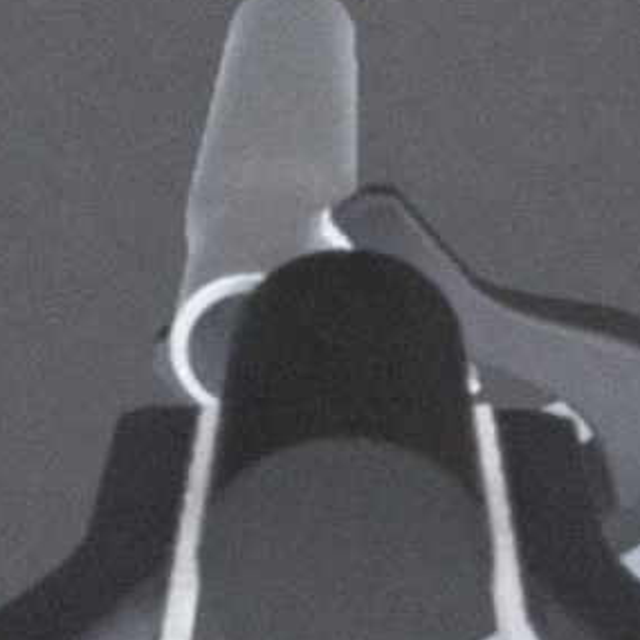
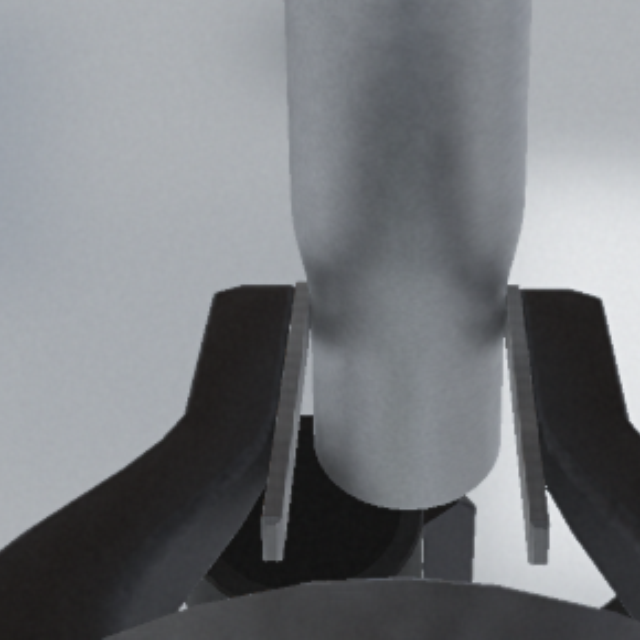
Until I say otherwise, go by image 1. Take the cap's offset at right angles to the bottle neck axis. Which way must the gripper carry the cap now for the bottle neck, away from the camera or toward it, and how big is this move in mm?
Away from the camera, 4.9 mm.
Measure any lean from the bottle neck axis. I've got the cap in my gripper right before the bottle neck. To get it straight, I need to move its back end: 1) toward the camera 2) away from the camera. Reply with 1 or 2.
2
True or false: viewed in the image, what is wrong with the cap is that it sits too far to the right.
True
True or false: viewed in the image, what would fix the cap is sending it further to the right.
False
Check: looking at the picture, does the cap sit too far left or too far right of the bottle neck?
Too far right
